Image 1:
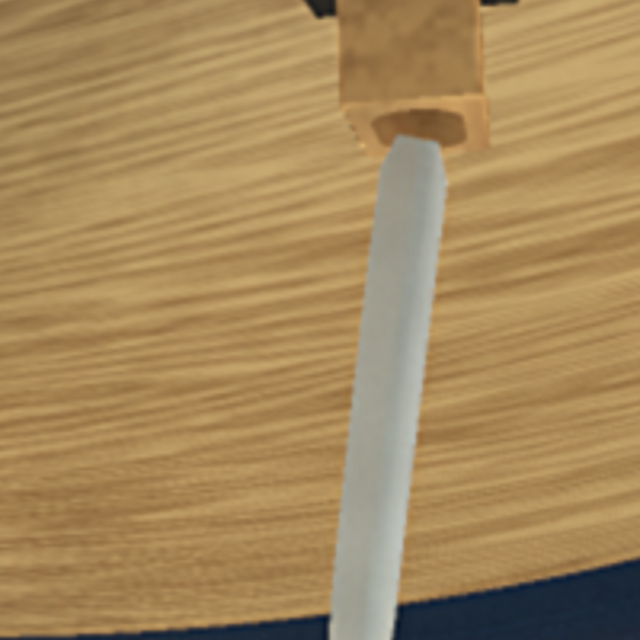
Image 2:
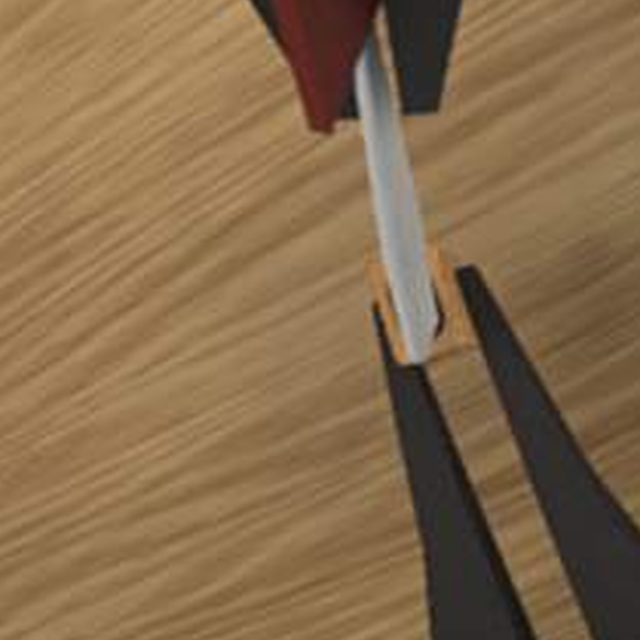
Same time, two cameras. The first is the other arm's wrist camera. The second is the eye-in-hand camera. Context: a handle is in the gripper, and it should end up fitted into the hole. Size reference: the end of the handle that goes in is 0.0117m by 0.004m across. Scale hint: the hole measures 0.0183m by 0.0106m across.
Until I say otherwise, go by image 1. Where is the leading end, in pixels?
(417,138)
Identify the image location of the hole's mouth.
(420,131)
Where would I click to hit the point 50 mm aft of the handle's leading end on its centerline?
(366,566)
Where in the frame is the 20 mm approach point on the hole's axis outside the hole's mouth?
(431,301)
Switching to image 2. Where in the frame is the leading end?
(424,343)
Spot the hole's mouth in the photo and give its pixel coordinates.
(414,302)
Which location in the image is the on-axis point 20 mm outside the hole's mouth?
(395,298)
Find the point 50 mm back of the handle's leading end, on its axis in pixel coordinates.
(403,243)
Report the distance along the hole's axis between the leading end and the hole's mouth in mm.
3 mm
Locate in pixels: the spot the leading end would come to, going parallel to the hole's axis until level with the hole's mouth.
(427,343)
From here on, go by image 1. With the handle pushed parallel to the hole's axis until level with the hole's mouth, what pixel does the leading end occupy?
(415,109)
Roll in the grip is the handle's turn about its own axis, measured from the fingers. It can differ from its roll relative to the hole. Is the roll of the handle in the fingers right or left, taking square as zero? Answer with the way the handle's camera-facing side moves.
Right
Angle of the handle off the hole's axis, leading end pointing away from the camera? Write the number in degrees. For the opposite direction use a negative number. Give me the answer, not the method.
-17
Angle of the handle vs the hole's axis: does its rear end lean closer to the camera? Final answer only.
No
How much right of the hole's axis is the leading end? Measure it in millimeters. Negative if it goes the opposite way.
0
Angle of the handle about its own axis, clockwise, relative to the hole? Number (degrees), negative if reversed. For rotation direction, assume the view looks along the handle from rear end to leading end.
32
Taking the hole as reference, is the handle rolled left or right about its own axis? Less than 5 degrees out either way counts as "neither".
Right
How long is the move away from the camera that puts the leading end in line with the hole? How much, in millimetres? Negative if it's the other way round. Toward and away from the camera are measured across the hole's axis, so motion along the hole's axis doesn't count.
9
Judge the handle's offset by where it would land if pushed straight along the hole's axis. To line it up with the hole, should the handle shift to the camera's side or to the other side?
the other side
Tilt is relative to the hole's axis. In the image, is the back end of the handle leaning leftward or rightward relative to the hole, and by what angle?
Leftward, 10°
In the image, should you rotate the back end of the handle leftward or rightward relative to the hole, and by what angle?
Rightward, 10°
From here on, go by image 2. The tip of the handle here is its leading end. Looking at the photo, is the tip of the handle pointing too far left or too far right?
It's pointing too far left.
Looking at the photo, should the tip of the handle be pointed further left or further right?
It should be pointed further right.
